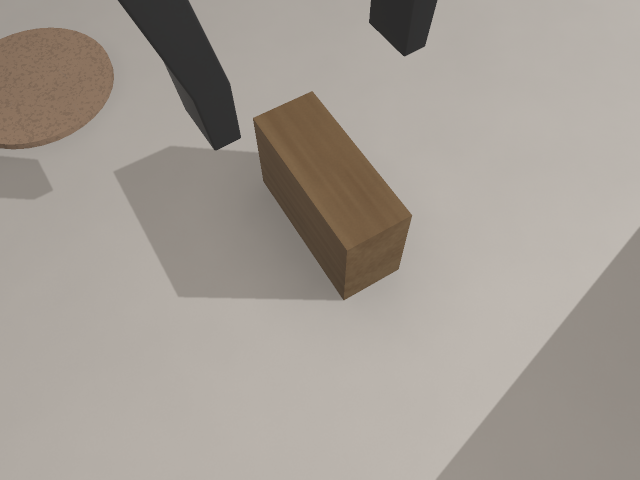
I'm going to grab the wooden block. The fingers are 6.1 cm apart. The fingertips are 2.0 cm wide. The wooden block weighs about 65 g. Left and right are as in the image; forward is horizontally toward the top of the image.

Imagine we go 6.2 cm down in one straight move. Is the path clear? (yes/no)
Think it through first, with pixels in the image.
Path of the gripper's tip: (309, 75) to (313, 185)
Height above the table: 10.2 cm to 4.0 cm
Nothing is in the way.
Answer: yes
